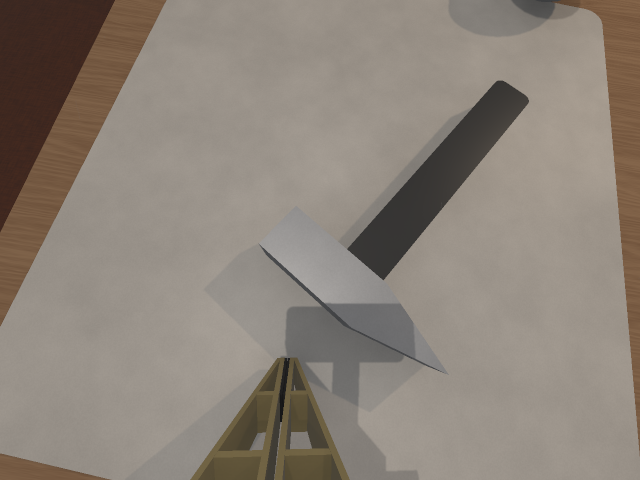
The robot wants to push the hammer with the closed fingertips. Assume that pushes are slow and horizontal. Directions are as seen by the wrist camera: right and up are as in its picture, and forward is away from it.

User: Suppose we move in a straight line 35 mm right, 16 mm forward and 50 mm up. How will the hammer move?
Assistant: It slides along with almost no turn.

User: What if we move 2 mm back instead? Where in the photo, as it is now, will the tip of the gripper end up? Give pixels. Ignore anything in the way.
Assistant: (287, 371)

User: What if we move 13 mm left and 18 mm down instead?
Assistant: (262, 403)
